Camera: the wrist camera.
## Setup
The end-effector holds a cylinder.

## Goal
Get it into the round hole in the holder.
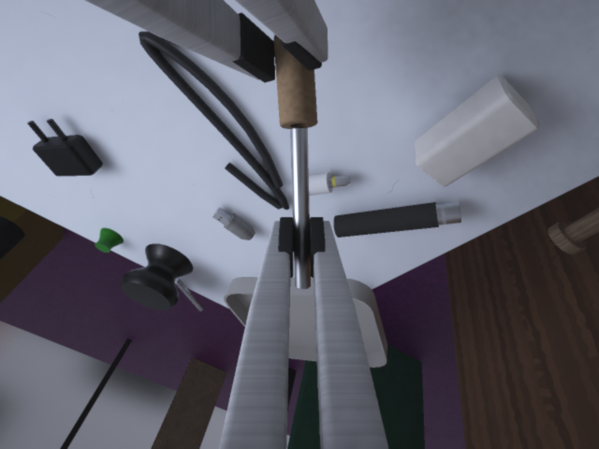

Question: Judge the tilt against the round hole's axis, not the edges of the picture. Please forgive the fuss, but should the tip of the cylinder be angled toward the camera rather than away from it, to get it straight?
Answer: No
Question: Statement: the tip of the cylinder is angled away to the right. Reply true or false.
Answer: true
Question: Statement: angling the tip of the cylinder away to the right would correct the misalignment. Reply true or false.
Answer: false
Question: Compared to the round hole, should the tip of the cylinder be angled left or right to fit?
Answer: Left.
